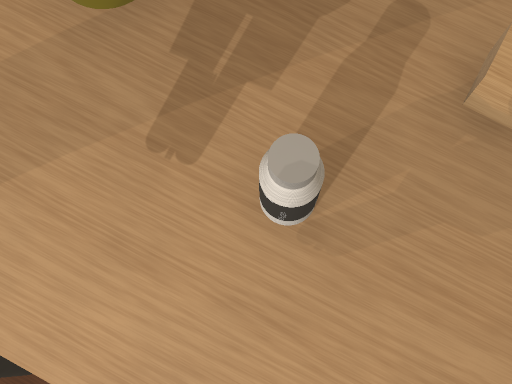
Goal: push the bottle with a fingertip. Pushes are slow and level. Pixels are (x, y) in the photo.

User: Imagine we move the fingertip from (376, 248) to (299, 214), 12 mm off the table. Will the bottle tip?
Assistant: No.
